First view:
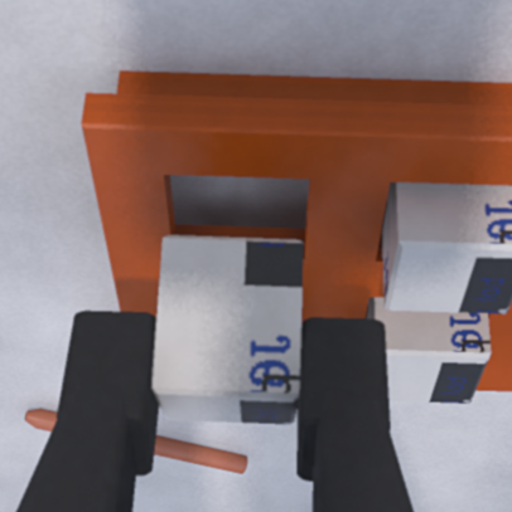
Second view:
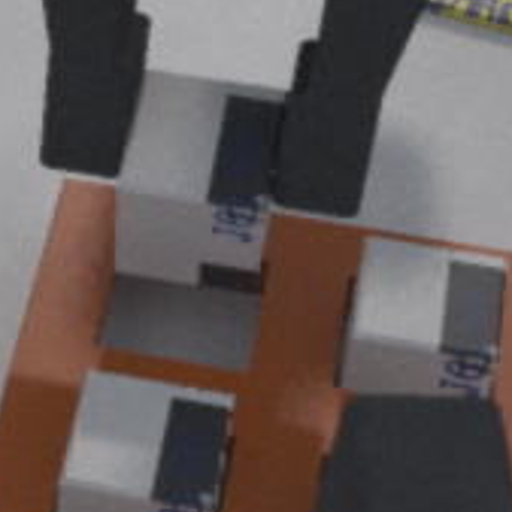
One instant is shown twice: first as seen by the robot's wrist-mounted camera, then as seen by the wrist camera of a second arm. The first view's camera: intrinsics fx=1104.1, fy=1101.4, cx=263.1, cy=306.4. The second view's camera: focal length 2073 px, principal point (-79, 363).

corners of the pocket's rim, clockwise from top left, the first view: (163, 174), (311, 179), (304, 259), (172, 254)
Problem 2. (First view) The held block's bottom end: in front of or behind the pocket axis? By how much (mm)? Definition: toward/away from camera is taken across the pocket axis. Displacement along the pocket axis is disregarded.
in front, 4.4 mm
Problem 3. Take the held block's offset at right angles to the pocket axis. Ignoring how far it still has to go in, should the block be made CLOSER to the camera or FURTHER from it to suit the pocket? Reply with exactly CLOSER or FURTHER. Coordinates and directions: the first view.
FURTHER
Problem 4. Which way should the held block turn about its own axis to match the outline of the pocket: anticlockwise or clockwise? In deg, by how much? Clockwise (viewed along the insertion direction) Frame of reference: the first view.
0°
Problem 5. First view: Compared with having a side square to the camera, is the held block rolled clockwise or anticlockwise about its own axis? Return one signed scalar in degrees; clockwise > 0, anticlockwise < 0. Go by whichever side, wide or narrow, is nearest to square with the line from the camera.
-2
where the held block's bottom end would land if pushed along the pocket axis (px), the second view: (189, 277)
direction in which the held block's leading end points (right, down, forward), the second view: [0.07, 0.46, 0.88]
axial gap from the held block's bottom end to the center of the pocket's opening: 9.4 mm
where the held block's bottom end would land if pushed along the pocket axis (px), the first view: (238, 200)
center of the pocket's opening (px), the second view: (183, 302)
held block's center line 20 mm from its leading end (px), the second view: (204, 136)
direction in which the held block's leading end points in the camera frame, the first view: [0.04, -0.96, 0.29]
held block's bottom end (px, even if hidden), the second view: (196, 226)
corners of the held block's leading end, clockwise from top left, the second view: (144, 162), (270, 183), (250, 292), (120, 270)
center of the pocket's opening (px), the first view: (238, 219)
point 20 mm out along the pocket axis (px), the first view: (231, 346)
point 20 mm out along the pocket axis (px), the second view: (197, 190)
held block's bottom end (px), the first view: (235, 259)
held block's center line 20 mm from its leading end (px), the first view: (227, 409)
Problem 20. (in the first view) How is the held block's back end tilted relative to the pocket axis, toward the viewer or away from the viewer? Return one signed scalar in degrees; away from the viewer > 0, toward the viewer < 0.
13
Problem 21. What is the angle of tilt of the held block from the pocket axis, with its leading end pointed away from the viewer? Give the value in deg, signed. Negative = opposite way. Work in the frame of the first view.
-13
